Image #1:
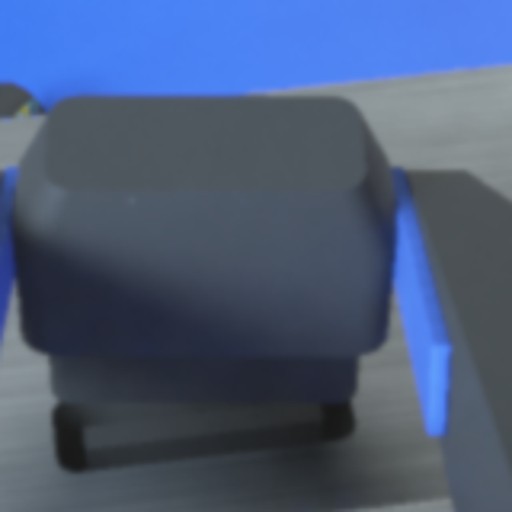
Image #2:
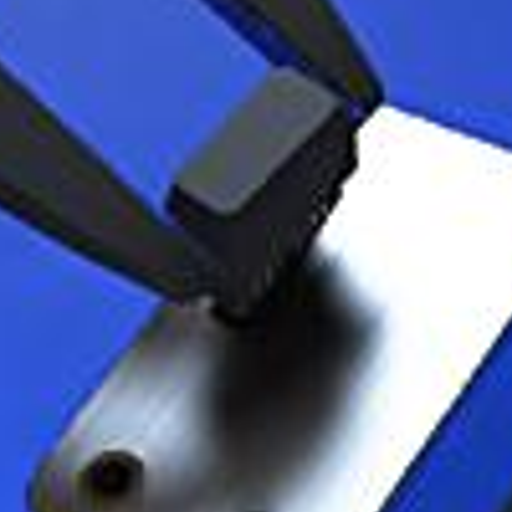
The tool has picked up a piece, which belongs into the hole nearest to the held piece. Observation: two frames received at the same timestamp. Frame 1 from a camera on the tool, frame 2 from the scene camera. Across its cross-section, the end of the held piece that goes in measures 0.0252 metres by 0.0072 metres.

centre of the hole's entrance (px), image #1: (203, 418)
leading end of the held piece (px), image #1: (204, 371)
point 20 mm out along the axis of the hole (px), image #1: (202, 279)
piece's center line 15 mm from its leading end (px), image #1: (204, 243)
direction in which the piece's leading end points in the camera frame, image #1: [0.00, 0.74, 0.68]
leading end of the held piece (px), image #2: (273, 241)
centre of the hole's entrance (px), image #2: (273, 258)
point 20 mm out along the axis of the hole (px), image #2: (245, 171)
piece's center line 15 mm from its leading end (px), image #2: (263, 182)
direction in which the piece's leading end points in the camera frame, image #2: [0.11, 0.51, 0.85]
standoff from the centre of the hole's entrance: 5 mm
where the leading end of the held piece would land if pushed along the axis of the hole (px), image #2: (280, 262)
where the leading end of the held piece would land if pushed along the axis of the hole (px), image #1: (204, 404)

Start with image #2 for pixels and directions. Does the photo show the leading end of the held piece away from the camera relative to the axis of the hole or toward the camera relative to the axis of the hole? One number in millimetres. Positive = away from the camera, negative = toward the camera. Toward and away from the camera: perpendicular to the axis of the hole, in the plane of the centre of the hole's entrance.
-1

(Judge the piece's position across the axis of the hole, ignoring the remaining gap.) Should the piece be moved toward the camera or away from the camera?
away from the camera

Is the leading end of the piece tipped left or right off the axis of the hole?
left

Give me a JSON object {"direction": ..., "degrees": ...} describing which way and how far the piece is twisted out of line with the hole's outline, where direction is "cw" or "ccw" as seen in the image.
{"direction": "cw", "degrees": 8}

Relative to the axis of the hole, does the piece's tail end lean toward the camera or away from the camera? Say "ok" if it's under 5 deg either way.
toward

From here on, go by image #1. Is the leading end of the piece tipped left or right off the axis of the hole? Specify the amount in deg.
0 deg
